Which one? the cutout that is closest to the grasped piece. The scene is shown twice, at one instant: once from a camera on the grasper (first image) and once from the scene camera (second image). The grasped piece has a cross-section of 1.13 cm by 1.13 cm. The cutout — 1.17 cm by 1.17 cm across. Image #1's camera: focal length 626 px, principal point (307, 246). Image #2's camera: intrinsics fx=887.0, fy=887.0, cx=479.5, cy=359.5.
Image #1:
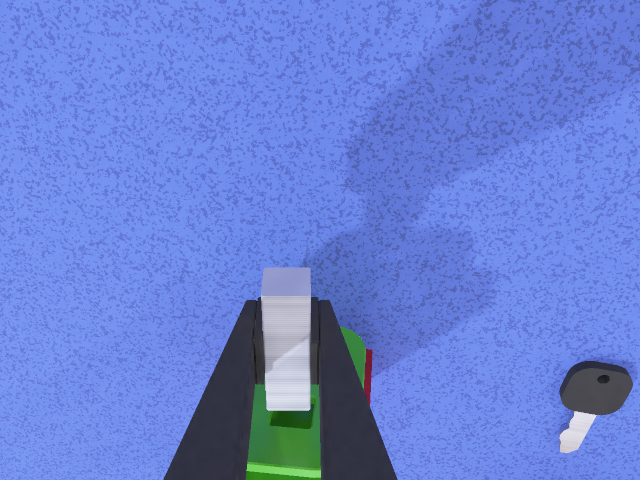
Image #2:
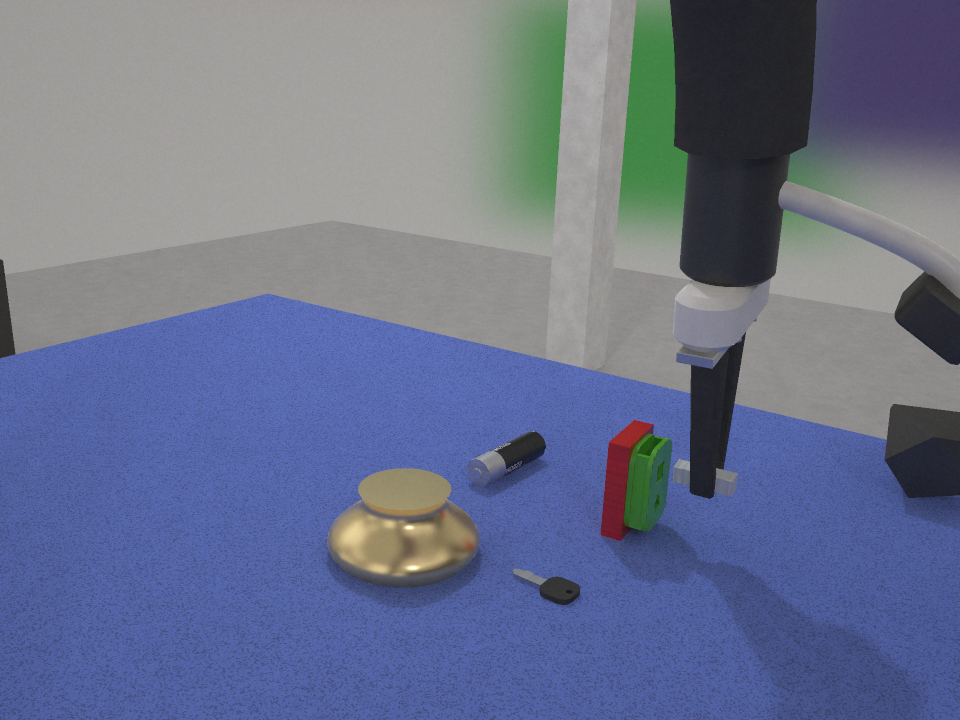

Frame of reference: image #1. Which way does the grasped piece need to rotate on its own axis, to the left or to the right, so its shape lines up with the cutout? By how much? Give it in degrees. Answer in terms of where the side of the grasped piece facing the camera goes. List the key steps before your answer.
Across its tip, its midline runs from (267, 394) to (310, 394)
Matched to the cutout, that would run from (267, 392) to (310, 396)
So it's rolled about 7° to the right
So: 7 deg left
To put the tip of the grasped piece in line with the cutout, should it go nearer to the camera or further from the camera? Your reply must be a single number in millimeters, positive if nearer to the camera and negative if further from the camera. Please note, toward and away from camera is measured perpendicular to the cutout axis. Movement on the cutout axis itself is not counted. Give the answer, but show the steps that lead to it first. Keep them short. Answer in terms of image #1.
Image #1: tip at (288, 394), cutout at (292, 409)
Image #2: tip at (676, 470), cutout at (660, 472)
Let g be the gap along the axis, d the offset away from image #1's camera, and s the offset to the right in image #1
s ≈ -0.8 mm
In image #1 it looks 4.0 mm out along the axis: 0.68 g + 0.73 d = 4.0
In image #2 it looks 9.1 mm out along the axis: 0.97 g + 0.14 d - 0.21 s = 9.1
Solving: g = 9.7 mm, d = -3.6 mm
So: -3.6
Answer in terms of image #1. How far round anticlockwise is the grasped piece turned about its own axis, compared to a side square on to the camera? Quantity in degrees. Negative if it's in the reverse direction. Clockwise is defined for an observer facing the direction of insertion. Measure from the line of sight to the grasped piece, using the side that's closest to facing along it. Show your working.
Across its tip, its midline runs from (267, 394) to (310, 394)
Square to the camera, that would run from (267, 395) to (310, 393)
So it's rolled about 2° clockwise
So: -2
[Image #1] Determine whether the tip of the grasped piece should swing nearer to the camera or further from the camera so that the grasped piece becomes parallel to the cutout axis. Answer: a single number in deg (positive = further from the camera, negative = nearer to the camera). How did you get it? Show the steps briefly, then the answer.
If it were straight, the grasped piece would be seen about 44° from end-on
It's seen about 44° from end-on
Its back end leans 44 - 44 = 0°
So: 0
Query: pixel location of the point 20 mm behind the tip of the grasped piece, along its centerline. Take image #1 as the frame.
(287, 336)
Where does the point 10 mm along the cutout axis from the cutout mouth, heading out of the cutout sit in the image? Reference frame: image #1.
(291, 383)
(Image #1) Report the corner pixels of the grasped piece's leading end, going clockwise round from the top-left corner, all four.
(268, 379), (310, 379), (310, 410), (266, 410)
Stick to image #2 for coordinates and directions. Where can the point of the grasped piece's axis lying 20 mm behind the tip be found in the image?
(707, 478)
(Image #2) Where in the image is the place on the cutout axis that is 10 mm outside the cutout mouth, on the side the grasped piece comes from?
(675, 475)
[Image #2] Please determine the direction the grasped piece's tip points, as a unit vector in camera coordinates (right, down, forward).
[-0.87, -0.19, 0.46]
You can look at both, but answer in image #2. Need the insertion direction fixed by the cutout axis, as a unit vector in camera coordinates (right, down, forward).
[-0.87, -0.19, 0.46]
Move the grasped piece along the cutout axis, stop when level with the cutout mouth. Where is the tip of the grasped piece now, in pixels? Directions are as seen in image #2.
(661, 466)
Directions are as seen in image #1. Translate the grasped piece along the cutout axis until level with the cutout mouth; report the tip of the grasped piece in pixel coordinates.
(289, 419)
